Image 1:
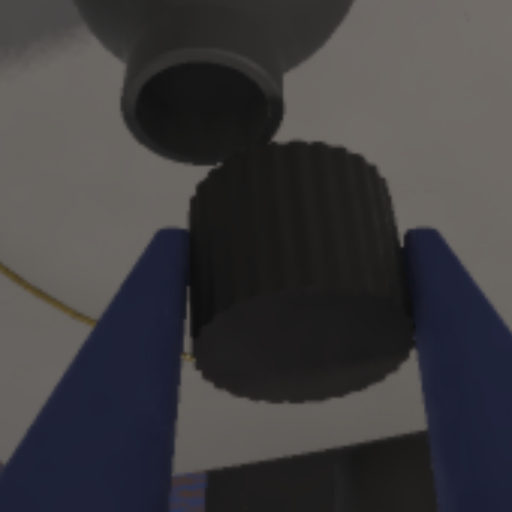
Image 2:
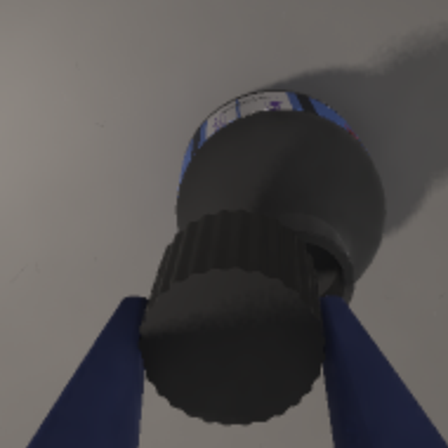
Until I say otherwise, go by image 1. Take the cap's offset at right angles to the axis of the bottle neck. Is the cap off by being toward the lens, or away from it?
Away from the lens, 7.8 mm.
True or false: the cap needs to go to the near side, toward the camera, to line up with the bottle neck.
True
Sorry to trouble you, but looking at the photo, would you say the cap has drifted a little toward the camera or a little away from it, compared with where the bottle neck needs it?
away
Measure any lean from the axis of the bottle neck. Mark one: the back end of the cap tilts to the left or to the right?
right
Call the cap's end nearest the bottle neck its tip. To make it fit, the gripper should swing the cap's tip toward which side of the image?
Right
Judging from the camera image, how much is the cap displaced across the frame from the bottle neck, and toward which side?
14.6 mm toward the right
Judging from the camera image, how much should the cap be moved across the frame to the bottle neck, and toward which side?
14.6 mm toward the left
